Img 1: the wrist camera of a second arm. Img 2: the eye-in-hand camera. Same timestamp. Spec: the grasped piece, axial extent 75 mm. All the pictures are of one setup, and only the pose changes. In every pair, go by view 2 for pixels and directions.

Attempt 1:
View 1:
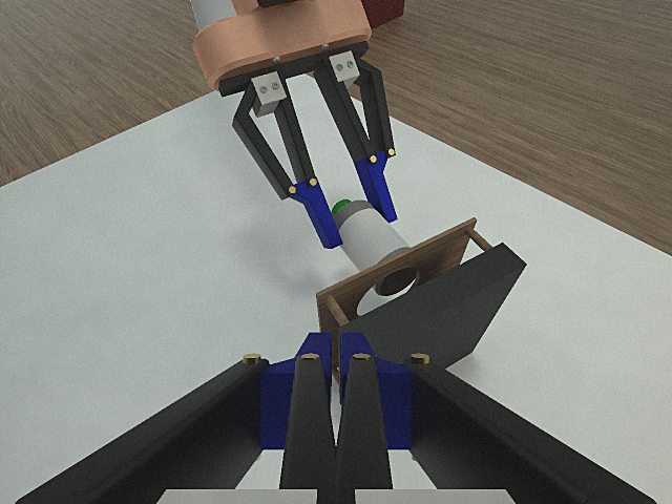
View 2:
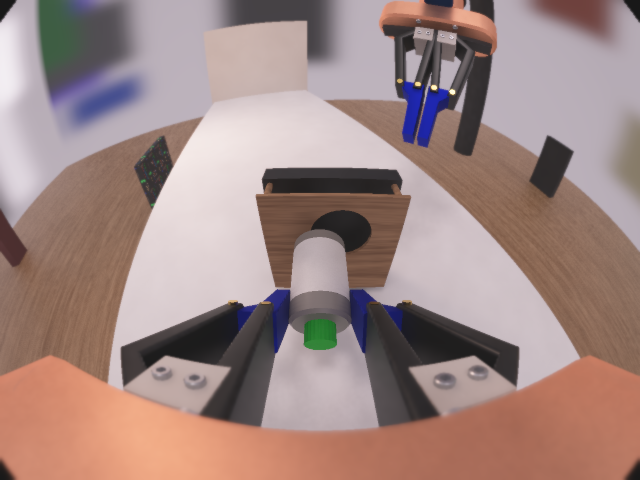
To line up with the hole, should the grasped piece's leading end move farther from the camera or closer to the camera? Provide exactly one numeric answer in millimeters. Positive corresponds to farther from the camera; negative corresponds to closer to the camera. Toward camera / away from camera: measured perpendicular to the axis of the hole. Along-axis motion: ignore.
-4.3

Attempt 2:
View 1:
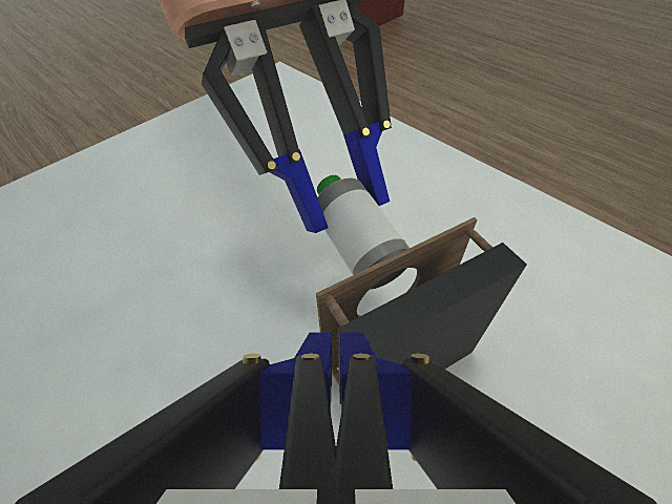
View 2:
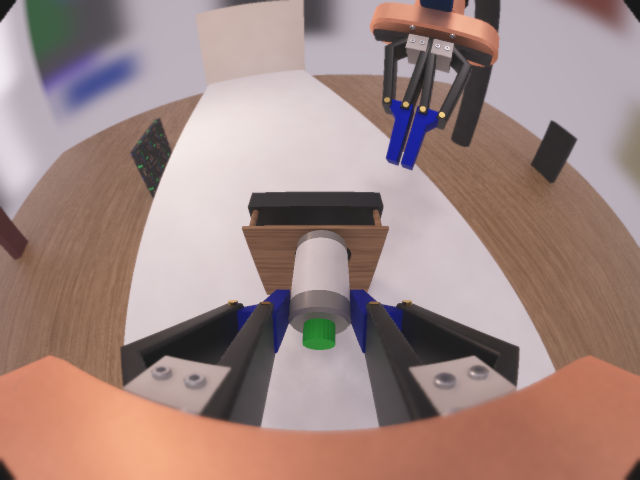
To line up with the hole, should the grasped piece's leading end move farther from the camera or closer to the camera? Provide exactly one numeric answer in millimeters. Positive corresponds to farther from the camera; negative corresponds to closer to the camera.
+16.8
